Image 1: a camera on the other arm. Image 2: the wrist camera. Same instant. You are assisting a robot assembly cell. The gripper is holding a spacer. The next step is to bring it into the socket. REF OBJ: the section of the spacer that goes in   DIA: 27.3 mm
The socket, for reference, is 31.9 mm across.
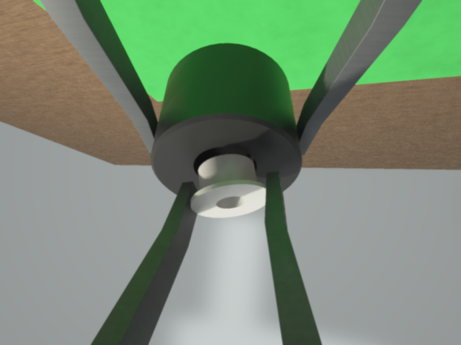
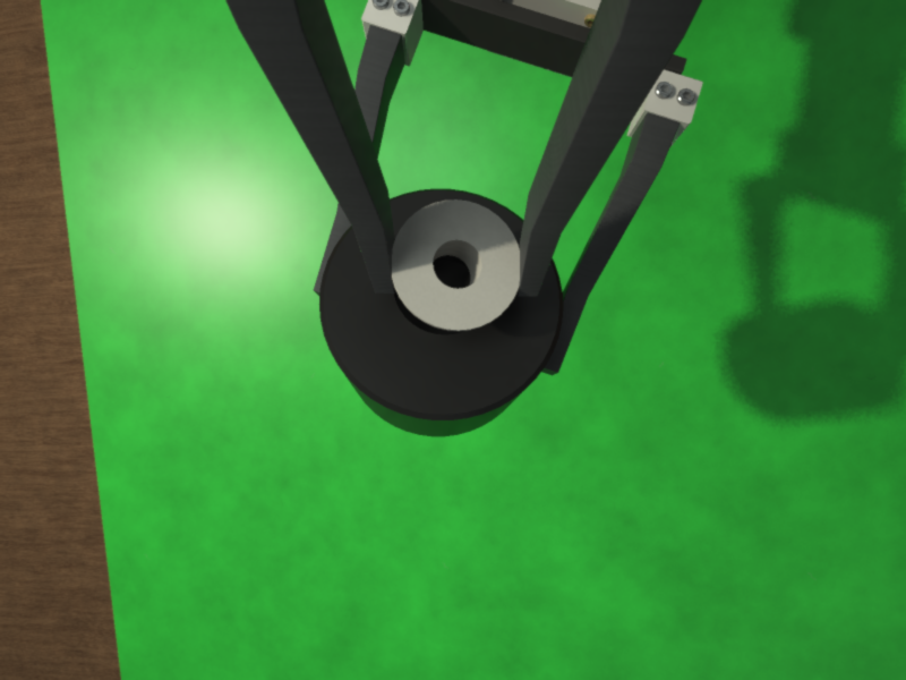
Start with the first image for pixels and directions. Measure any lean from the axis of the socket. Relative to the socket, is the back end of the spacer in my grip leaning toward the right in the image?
Yes

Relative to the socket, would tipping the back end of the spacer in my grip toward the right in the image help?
No

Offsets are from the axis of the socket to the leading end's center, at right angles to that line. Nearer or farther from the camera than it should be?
nearer

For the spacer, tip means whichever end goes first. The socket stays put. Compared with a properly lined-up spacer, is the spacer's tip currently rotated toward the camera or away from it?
The tip is rotated 7° toward the camera.
